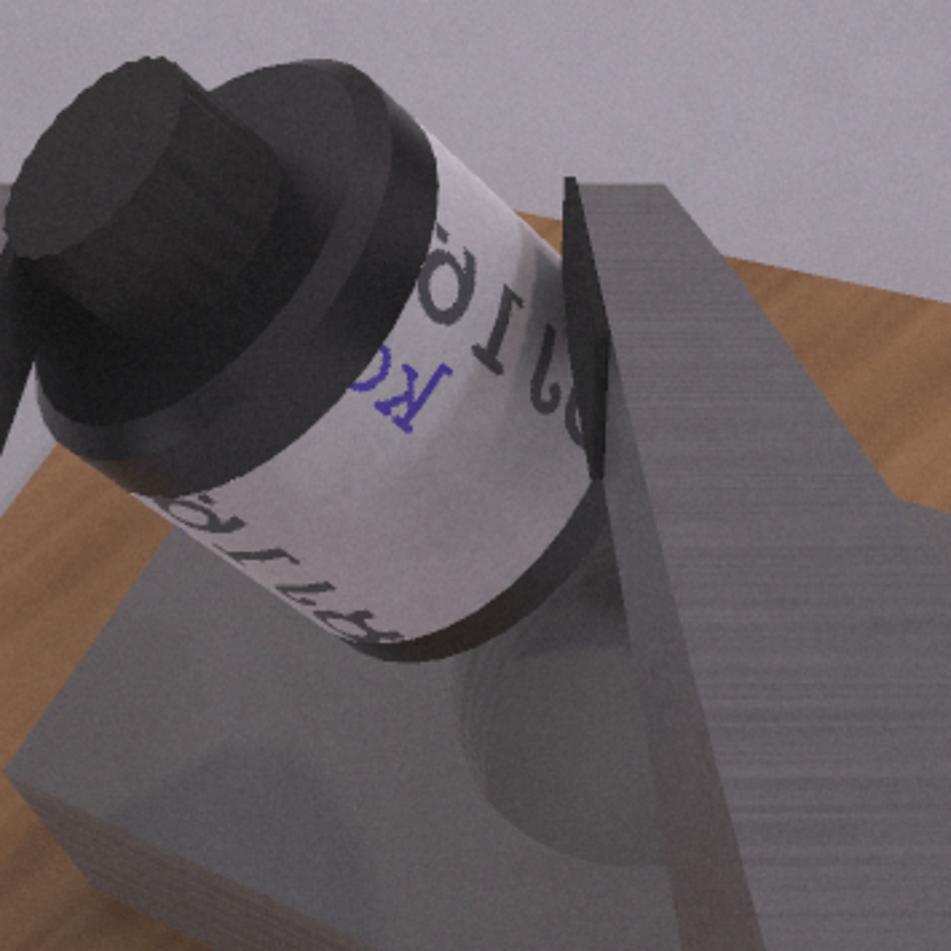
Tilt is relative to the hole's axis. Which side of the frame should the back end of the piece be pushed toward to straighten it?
Right

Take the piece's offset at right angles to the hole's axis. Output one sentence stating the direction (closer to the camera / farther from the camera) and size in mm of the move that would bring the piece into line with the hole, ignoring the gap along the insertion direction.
Move it 3.2 mm closer to the camera.

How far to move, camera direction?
3.2 mm toward the camera.

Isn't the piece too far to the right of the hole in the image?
No

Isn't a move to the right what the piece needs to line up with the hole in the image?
Yes

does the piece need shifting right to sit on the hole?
yes
